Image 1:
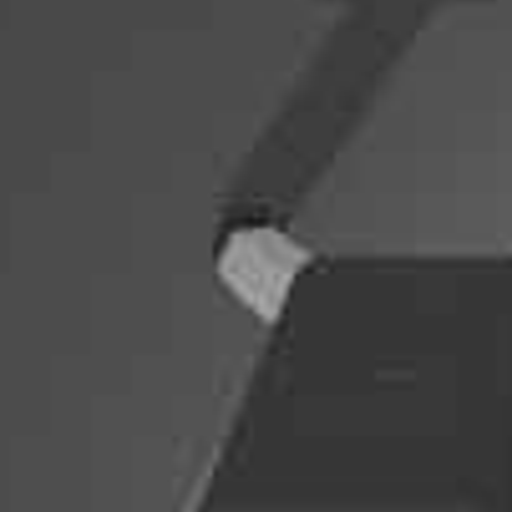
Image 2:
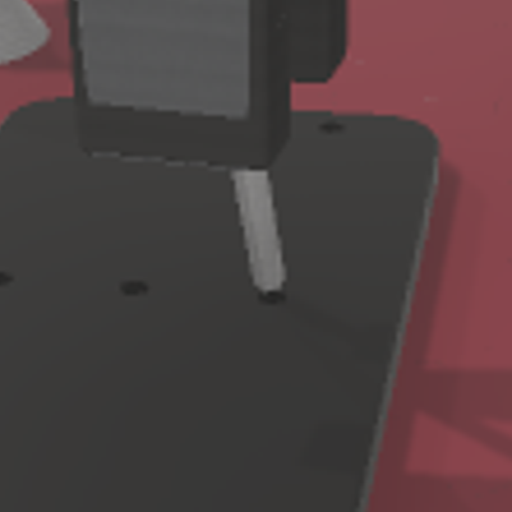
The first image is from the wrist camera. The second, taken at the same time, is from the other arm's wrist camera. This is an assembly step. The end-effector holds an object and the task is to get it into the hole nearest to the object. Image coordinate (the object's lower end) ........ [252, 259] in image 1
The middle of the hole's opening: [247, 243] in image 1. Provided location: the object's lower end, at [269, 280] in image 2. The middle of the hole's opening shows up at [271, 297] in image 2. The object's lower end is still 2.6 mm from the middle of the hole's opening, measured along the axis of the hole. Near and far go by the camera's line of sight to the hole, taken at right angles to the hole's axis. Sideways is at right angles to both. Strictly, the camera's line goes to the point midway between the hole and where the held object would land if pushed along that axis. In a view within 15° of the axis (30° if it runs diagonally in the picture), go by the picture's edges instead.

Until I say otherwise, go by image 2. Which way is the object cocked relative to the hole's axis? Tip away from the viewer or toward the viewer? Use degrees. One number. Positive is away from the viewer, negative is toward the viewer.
+28
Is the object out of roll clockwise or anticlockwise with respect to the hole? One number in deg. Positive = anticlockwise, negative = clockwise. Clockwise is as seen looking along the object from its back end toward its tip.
-6
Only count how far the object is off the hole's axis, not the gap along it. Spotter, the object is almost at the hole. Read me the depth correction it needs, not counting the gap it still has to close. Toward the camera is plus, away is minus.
-0.6 mm
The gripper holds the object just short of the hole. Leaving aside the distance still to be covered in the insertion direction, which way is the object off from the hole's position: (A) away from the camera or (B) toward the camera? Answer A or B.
B
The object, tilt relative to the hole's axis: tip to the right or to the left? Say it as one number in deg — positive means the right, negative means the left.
+6
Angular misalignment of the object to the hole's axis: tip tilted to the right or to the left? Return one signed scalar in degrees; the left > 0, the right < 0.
-6
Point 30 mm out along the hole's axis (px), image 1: [138, 475]
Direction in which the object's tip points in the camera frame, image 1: [-0.48, -0.21, 0.85]
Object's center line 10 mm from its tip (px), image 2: [260, 231]
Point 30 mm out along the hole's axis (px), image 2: [267, 65]
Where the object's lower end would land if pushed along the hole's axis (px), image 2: [269, 299]
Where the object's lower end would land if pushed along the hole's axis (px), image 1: [260, 243]
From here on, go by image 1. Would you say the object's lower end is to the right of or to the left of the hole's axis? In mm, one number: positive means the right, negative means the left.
+0.6
